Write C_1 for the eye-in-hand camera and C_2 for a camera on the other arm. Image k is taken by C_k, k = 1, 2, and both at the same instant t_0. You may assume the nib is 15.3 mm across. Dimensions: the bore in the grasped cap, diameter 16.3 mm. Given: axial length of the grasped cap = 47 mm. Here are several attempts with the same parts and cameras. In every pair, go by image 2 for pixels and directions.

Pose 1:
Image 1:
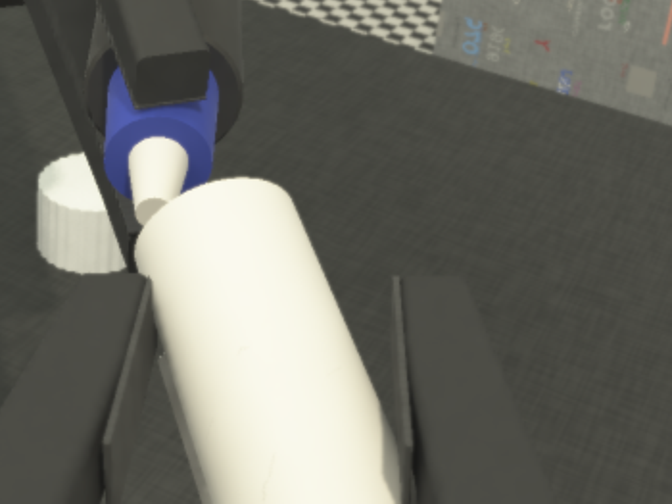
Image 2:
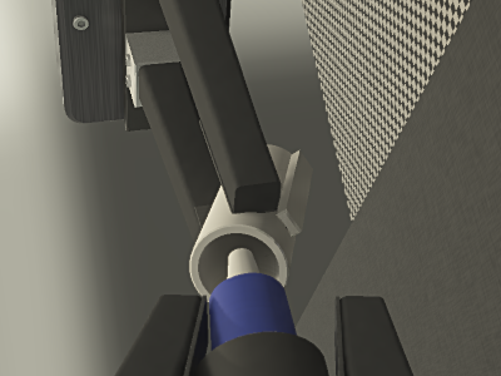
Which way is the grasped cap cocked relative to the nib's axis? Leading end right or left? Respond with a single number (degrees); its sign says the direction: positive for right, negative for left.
-12
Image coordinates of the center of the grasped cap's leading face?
[238, 270]
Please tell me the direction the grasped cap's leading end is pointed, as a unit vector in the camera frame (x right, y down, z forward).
[-0.07, 0.34, -0.94]

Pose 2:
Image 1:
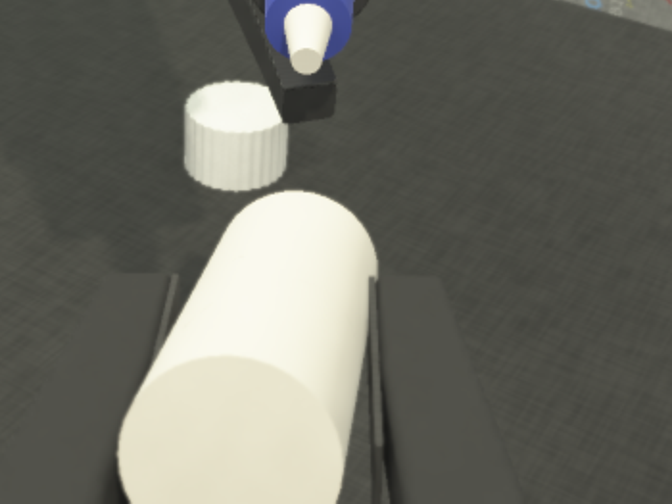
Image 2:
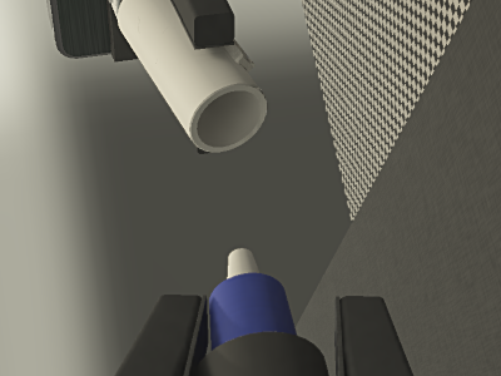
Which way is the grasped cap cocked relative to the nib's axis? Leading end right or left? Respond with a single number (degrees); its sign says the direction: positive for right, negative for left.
18
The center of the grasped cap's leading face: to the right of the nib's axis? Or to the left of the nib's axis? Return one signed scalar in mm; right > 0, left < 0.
2.4
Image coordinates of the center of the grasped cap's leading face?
[229, 119]
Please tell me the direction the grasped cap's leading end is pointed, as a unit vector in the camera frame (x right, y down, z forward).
[0.48, 0.62, -0.62]

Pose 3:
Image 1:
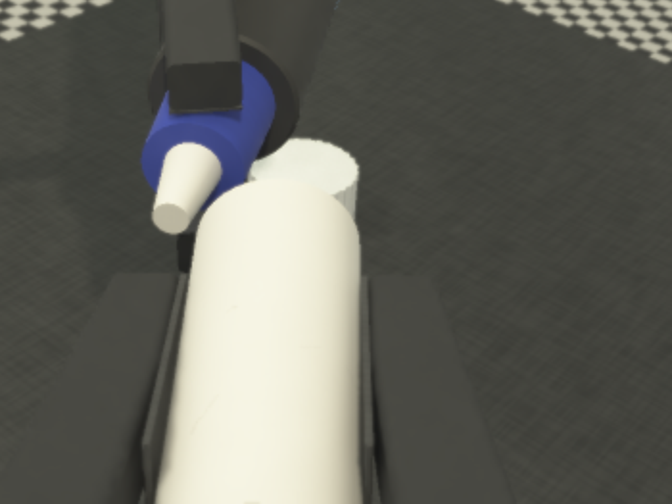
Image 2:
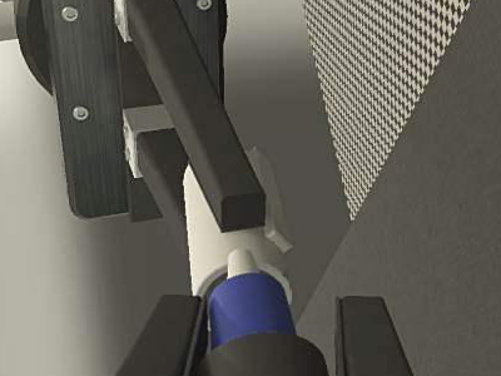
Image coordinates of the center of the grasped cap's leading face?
[243, 301]
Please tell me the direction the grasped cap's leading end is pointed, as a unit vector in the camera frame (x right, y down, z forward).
[0.17, 0.48, -0.86]
